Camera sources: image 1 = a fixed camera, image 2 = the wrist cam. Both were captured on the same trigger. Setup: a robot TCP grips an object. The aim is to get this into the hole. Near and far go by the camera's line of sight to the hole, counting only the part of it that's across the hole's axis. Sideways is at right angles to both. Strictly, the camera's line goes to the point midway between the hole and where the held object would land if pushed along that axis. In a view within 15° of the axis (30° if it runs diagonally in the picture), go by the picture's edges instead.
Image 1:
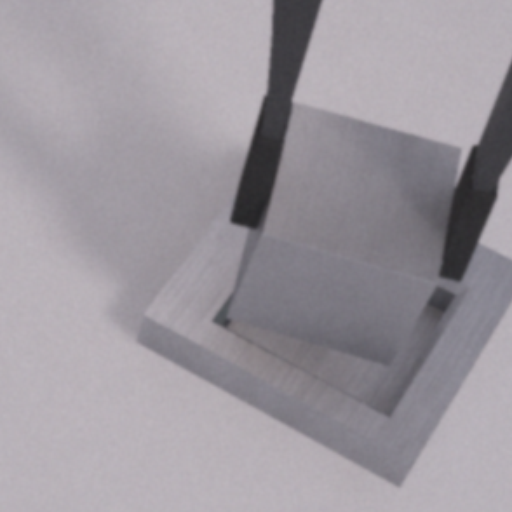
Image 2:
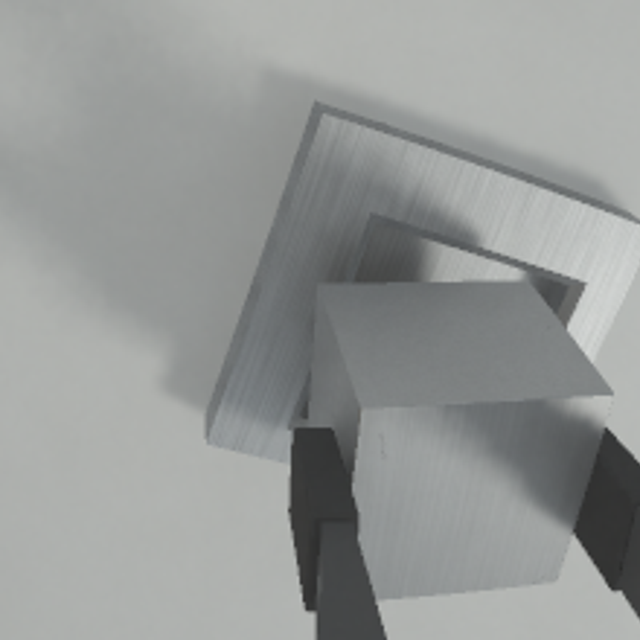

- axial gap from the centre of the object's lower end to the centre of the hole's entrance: 7.4 mm
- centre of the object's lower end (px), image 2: (413, 375)
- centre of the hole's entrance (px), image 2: (438, 357)
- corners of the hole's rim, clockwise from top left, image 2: (377, 226), (573, 289), (487, 468), (300, 422)
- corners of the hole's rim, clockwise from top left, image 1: (301, 209), (458, 289), (385, 407), (223, 319)
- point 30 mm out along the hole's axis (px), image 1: (375, 221)
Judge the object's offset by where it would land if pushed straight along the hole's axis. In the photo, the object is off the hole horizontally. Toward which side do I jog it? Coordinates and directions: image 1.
The right side
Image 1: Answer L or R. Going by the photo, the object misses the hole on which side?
L
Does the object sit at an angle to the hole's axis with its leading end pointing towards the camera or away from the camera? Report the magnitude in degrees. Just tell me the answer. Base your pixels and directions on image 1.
5° away
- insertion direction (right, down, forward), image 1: [-0.01, 0.63, 0.78]
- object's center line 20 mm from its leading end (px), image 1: (345, 227)
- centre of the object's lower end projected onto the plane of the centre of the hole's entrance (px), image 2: (404, 356)
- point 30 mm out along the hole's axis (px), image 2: (484, 446)
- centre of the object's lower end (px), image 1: (321, 276)
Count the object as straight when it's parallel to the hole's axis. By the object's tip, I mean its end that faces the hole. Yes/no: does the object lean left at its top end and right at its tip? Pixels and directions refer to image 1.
no
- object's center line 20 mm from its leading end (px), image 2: (445, 446)
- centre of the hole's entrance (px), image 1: (341, 304)
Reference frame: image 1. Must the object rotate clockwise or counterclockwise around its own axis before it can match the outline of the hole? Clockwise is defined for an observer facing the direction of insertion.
clockwise
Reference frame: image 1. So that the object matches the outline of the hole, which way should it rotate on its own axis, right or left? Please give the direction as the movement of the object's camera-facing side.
left
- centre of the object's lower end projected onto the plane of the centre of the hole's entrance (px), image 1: (314, 296)
